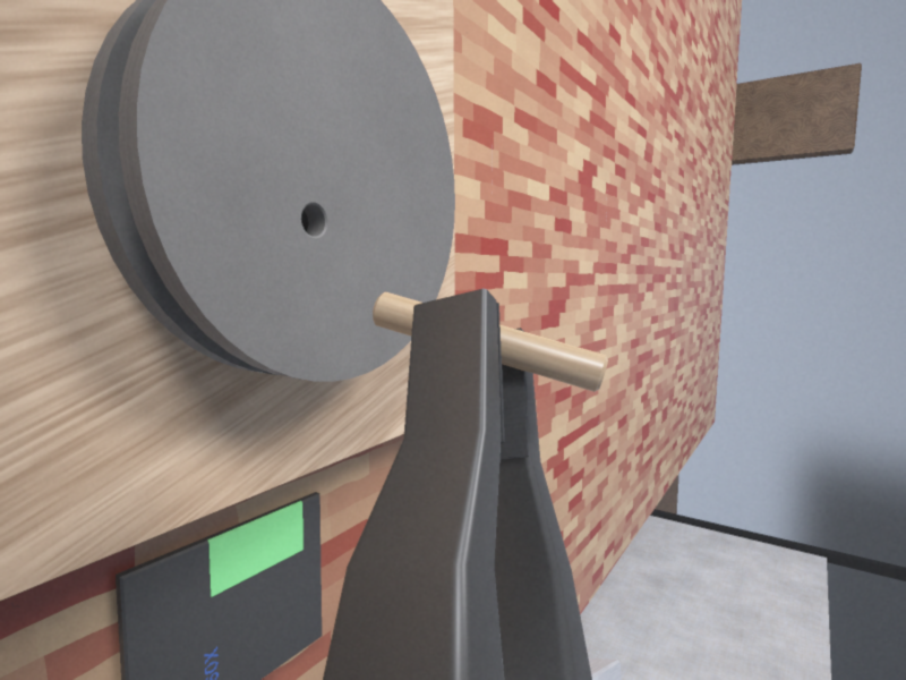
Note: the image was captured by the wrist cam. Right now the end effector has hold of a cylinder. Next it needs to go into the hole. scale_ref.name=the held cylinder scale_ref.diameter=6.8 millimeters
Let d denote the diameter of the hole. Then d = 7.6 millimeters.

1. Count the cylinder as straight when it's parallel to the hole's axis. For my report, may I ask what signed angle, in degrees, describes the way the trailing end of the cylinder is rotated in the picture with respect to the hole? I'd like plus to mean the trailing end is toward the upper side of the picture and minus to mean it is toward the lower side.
-15°
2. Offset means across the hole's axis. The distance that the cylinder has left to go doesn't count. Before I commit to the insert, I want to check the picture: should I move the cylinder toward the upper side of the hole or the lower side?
Move it toward the upper side in the picture.
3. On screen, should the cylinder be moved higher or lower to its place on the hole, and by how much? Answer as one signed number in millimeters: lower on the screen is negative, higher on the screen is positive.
+18.8 mm
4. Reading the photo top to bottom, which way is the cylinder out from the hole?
Toward the bottom
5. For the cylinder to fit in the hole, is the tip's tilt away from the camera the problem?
No
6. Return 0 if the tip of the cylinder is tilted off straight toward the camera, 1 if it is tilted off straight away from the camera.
0
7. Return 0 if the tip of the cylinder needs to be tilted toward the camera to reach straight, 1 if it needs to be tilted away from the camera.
1
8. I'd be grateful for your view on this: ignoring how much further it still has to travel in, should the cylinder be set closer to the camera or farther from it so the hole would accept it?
farther
